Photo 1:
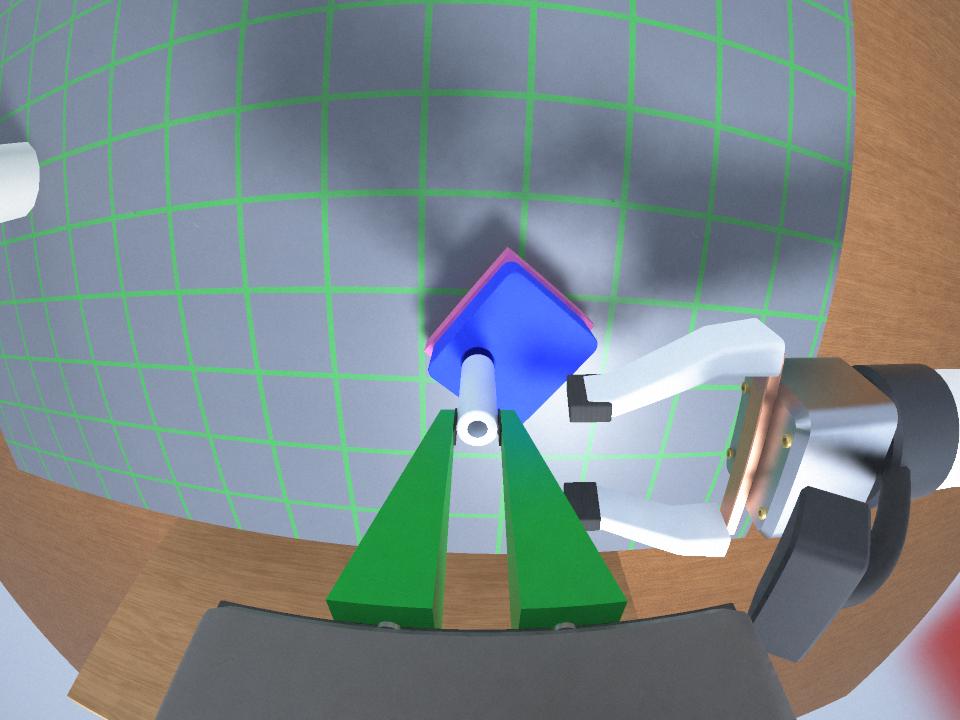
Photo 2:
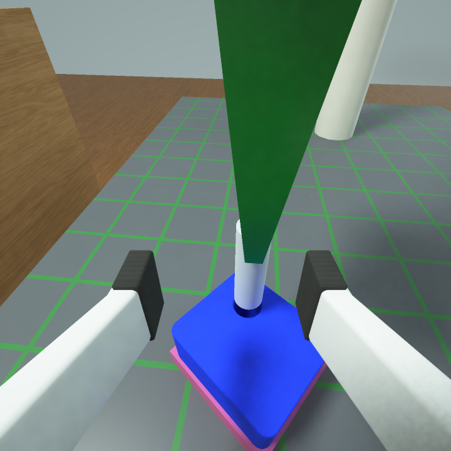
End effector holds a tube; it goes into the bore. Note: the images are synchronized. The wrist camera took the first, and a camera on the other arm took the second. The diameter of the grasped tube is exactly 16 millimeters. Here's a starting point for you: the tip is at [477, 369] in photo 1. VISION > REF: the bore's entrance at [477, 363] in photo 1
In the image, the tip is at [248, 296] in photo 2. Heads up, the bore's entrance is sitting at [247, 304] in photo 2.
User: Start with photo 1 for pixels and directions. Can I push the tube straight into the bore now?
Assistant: Yes. It's lined up and straight, so guide it straight in.
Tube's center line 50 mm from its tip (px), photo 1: [477, 422]
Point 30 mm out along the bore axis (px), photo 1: [477, 390]
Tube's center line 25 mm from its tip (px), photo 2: [250, 269]
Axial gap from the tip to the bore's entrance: 7.9 mm
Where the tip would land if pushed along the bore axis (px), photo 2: [247, 304]
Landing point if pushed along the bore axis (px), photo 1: [477, 362]
